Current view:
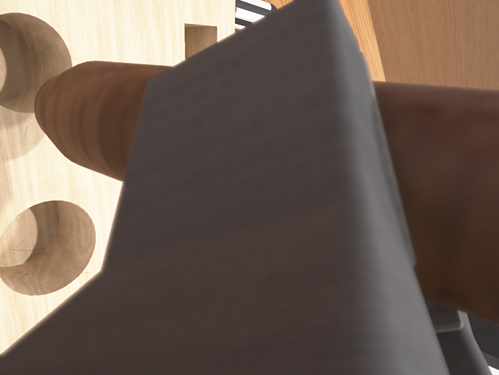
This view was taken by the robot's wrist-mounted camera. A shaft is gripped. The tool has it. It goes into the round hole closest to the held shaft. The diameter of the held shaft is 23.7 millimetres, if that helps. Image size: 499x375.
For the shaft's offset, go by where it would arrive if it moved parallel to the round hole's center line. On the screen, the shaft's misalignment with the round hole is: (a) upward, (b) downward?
(b) downward

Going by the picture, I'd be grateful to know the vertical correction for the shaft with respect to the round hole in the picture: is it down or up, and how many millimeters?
Up, 9 mm

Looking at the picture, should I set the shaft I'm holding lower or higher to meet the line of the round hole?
higher

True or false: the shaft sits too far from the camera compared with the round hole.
True
